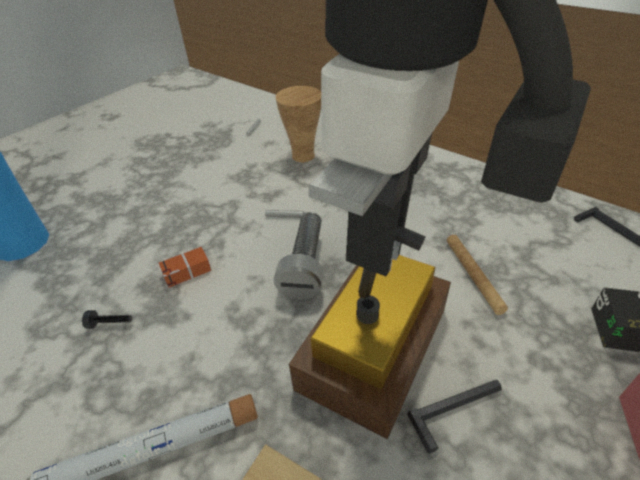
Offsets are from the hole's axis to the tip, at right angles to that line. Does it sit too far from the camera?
Yes.
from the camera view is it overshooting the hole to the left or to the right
to the left
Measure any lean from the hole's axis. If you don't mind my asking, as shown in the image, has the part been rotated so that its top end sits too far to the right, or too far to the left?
Its top end sits 7° too far to the right.
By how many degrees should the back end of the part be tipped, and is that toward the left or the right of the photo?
7°, toward the left.
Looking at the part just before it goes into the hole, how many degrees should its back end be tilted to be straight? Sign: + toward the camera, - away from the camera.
-7°
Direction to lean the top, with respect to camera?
Away from the camera.
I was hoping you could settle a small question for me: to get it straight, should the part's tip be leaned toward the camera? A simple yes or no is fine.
Yes
